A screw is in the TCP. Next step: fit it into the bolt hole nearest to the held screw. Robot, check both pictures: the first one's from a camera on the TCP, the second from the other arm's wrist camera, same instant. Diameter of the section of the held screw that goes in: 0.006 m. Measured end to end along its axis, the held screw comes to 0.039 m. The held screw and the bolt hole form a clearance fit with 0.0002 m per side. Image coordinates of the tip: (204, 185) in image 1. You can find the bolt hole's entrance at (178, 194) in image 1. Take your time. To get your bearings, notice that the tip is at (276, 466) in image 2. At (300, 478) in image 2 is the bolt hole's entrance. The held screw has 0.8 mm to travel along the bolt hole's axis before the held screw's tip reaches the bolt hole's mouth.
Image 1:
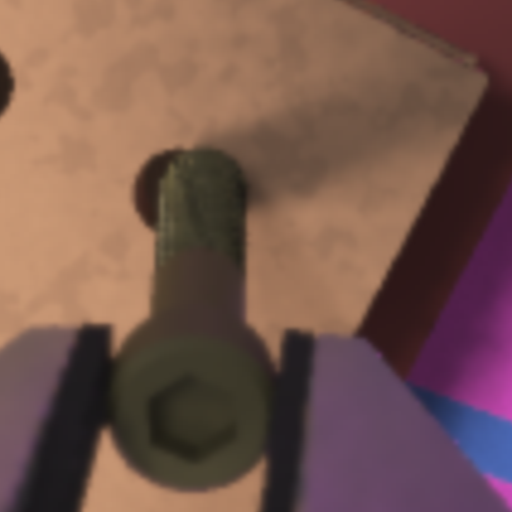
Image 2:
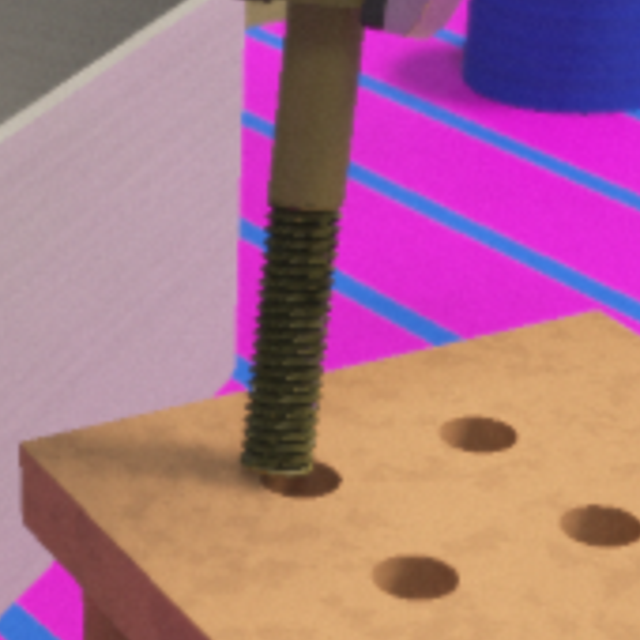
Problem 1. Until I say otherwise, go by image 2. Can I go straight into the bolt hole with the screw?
No. Swing the screw's tail end 3.7° left and 12.5° towards the camera, pivoting on its tip. Shift the screw 2 mm right. Then guide it straight in.

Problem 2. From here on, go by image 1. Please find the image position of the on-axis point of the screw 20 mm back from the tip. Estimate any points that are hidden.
(199, 290)

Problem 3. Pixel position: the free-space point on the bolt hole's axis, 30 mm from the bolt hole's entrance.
(132, 252)

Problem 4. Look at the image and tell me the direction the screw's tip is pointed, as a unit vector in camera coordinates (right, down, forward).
[-0.03, -0.30, 0.95]

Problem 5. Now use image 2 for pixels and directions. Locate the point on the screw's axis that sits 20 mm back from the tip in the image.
(305, 203)

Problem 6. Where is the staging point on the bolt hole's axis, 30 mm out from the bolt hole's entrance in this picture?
(320, 92)

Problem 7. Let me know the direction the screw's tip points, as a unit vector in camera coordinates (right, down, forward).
[-0.08, 0.90, 0.43]

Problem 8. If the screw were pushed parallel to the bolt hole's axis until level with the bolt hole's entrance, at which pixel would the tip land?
(275, 475)

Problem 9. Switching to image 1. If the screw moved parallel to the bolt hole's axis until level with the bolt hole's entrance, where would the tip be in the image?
(205, 184)
